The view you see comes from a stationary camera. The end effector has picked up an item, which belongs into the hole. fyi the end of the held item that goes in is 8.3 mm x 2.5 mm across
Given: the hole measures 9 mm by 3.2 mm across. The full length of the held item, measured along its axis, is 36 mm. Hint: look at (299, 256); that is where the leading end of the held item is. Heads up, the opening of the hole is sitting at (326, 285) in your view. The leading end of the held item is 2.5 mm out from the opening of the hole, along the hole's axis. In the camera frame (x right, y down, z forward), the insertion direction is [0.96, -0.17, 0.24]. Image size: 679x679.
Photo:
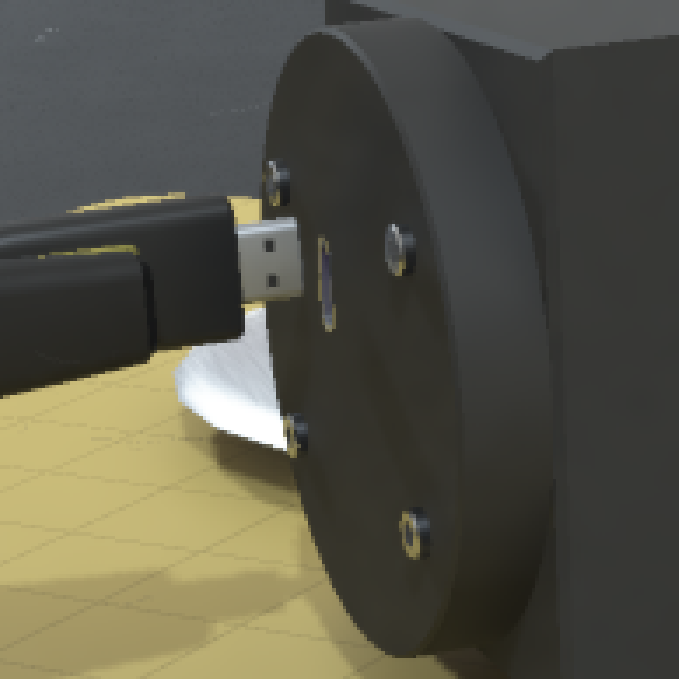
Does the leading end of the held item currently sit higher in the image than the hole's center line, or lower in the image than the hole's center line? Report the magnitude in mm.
higher, 3.3 mm
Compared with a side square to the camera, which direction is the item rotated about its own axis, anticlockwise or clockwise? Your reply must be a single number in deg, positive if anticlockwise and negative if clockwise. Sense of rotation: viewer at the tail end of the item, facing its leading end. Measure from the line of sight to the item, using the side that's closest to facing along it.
-12
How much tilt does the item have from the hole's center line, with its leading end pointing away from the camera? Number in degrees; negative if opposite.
-3
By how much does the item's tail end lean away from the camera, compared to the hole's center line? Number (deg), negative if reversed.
3
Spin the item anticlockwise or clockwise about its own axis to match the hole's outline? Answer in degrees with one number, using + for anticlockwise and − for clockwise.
0
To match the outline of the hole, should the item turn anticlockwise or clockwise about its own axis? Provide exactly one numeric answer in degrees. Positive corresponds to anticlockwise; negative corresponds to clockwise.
0
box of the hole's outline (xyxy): [319, 241, 333, 328]
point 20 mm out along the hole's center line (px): (140, 310)
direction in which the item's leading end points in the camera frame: [0.97, -0.17, 0.19]
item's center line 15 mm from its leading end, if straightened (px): (159, 275)
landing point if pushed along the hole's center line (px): (321, 253)
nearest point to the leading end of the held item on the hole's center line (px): (303, 288)
